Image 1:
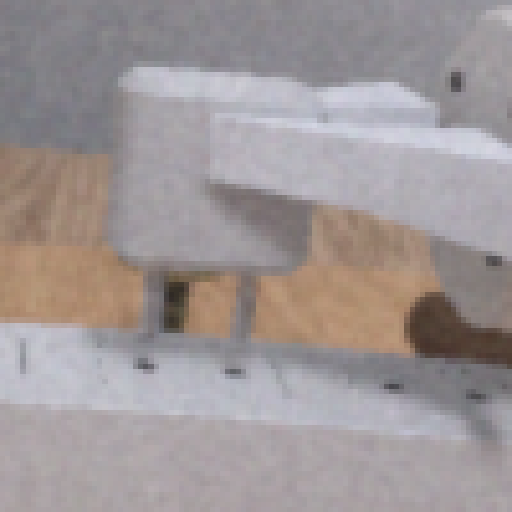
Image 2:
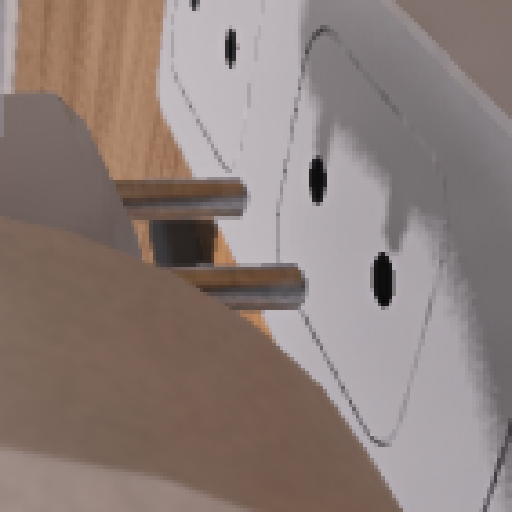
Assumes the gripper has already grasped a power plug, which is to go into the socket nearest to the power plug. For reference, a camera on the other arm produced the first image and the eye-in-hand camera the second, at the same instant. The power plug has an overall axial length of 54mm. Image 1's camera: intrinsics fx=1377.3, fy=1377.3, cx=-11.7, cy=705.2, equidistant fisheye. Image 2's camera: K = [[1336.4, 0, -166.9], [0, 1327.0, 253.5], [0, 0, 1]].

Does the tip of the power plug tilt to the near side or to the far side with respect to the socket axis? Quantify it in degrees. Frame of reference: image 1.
0°

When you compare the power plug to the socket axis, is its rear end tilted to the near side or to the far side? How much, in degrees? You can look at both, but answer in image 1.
0°

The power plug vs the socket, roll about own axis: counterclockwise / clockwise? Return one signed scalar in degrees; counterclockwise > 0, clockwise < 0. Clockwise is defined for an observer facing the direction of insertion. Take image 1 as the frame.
4

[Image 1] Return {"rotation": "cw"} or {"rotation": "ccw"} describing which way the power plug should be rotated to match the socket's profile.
{"rotation": "cw"}

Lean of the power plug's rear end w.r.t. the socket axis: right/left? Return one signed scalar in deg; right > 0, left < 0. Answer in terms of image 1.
0
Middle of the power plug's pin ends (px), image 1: (195, 337)
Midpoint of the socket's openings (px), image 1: (190, 369)
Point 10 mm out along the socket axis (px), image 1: (195, 324)
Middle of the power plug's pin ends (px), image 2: (270, 239)
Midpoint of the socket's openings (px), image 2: (348, 227)
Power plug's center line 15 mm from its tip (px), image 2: (117, 243)
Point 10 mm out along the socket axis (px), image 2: (246, 230)
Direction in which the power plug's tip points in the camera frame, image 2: [1.00, -0.03, -0.01]
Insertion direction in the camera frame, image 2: [1.00, -0.03, -0.01]
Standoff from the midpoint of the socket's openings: 7.5 mm
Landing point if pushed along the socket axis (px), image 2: (346, 237)
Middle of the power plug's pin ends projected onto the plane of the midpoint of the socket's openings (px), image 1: (191, 371)
